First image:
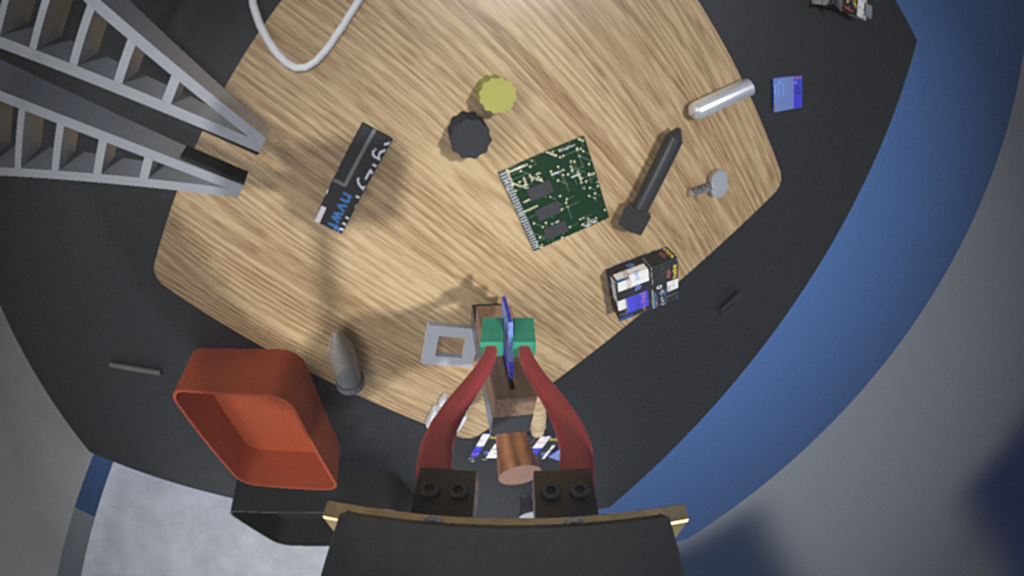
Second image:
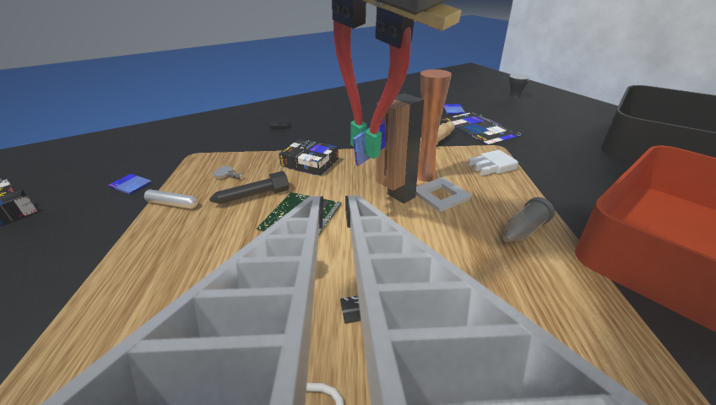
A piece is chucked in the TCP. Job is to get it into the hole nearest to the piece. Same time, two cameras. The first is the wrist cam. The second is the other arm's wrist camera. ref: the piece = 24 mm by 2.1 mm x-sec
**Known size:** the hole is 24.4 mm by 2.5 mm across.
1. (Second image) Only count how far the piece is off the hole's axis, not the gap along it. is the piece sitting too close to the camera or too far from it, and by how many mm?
too far from the camera, 2 mm
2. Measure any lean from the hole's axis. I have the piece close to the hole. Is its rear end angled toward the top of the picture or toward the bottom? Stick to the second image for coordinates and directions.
Bottom
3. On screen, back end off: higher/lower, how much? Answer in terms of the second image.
Lower, 10°
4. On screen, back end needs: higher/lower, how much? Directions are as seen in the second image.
Higher, 10°
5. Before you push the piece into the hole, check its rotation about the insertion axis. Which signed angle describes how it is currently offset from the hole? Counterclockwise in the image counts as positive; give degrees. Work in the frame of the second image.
-3°
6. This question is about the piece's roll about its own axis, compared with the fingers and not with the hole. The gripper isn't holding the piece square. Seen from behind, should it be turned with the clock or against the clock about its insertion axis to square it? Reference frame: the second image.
It should be turned with the clock.
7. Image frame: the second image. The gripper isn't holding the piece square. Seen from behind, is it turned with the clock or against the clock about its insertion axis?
It's turned against the clock.
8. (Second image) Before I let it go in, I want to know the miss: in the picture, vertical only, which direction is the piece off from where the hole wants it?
Down
